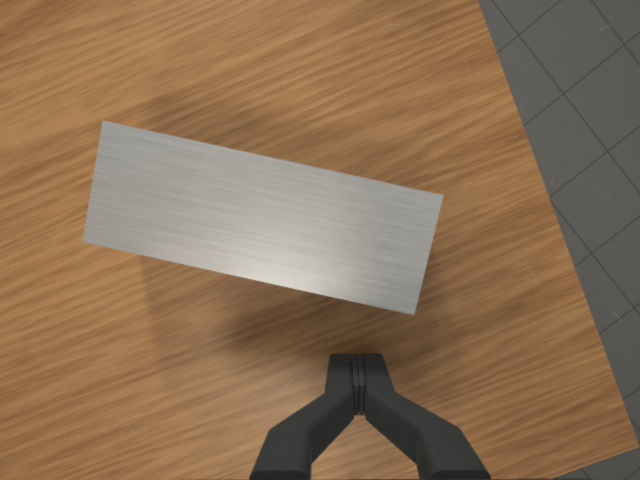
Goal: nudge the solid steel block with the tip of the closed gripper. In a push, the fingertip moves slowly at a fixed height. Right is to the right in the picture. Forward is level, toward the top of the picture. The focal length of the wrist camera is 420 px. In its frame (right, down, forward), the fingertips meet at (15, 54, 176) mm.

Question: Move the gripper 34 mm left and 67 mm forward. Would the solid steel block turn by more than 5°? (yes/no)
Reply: yes

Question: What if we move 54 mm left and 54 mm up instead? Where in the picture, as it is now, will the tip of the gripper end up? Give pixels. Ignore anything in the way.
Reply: (183, 438)

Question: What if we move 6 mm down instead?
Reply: (355, 363)

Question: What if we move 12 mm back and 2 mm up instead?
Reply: (356, 398)
